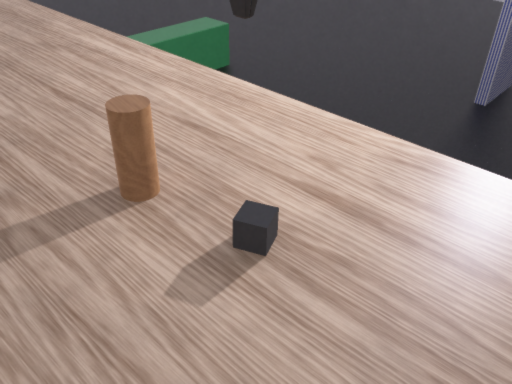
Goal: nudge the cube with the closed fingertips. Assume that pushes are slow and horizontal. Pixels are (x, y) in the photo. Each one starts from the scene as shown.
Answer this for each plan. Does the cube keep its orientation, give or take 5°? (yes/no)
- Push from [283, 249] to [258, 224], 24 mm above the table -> no
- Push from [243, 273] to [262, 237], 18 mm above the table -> no
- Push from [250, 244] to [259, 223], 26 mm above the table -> no
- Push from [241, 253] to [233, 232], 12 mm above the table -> no
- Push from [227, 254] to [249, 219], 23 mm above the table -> no
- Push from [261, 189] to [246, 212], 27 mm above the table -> no
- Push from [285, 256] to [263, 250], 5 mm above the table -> no
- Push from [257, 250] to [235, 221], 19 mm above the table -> no
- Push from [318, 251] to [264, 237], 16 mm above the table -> no
